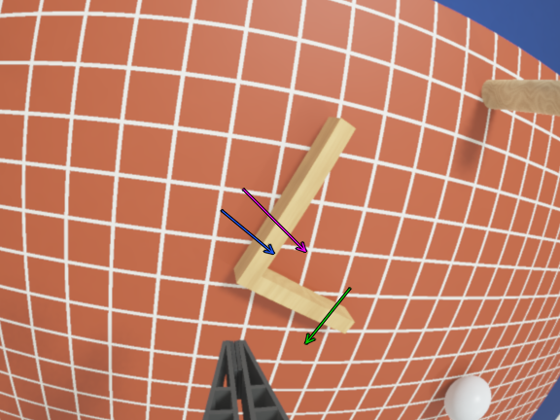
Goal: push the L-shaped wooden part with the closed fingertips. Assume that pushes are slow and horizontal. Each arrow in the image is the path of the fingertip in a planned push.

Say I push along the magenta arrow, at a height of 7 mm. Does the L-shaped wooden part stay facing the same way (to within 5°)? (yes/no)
yes
